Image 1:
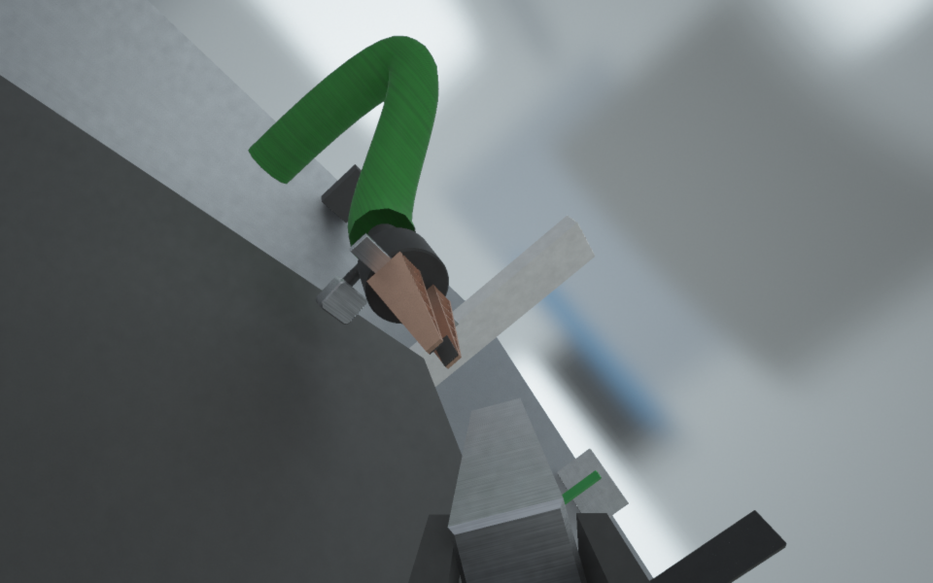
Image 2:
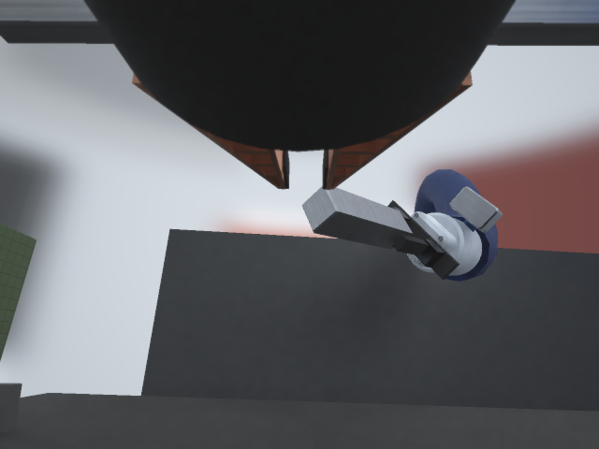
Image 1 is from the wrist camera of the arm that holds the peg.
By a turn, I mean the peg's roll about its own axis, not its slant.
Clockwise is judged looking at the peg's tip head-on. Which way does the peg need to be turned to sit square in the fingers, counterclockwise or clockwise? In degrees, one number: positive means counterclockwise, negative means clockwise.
13
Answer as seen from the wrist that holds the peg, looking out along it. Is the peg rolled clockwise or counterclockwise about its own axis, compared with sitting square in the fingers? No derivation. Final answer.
counterclockwise
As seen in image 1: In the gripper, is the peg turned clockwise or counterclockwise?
counterclockwise
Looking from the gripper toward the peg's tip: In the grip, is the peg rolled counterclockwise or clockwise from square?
counterclockwise
